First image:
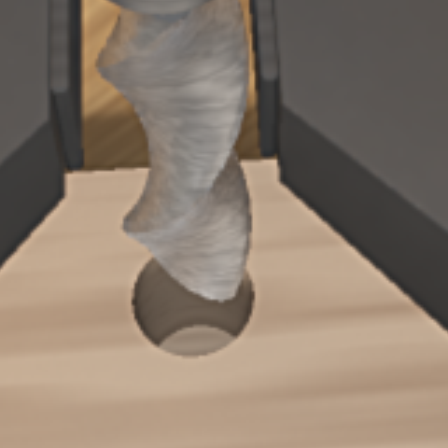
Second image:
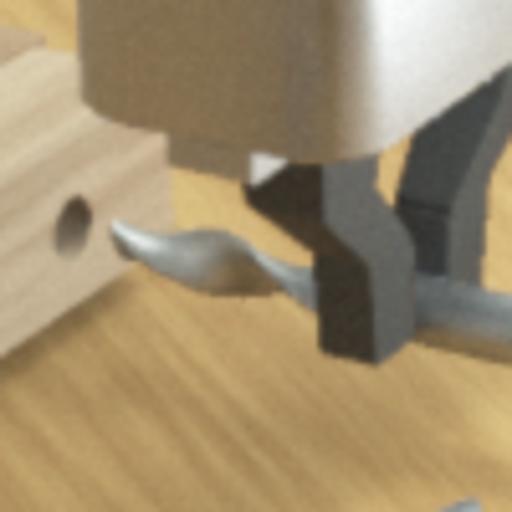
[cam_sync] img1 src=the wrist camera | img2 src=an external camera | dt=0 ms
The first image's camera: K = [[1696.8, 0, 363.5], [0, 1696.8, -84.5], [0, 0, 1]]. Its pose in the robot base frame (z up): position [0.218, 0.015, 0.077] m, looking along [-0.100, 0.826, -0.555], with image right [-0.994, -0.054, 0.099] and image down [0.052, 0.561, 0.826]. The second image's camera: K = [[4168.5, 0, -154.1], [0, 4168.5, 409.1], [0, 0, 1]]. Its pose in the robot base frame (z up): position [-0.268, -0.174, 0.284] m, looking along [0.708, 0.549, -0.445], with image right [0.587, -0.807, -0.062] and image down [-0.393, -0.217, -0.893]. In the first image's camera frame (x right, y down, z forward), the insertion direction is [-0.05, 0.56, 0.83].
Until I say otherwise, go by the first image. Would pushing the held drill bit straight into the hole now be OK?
Yes. It's lined up and straight, so slide it straight in.
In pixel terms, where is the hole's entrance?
(193, 297)
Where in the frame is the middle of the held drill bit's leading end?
(190, 255)
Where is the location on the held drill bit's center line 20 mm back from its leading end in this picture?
(180, 148)
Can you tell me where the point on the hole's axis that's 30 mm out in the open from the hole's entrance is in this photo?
(181, 145)
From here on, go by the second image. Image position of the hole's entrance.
(72, 229)
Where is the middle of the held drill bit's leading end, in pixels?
(124, 241)
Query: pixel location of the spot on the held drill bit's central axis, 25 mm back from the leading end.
(264, 273)
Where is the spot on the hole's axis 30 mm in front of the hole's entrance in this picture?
(239, 267)
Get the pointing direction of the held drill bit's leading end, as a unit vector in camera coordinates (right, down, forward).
[-0.81, -0.22, 0.54]
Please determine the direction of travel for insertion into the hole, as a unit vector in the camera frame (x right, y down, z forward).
[-0.81, -0.22, 0.55]
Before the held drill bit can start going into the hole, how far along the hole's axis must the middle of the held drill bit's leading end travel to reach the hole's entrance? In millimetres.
9.4 mm
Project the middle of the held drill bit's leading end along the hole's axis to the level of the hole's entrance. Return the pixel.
(72, 229)
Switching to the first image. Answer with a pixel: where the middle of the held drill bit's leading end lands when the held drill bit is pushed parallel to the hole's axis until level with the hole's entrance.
(193, 297)
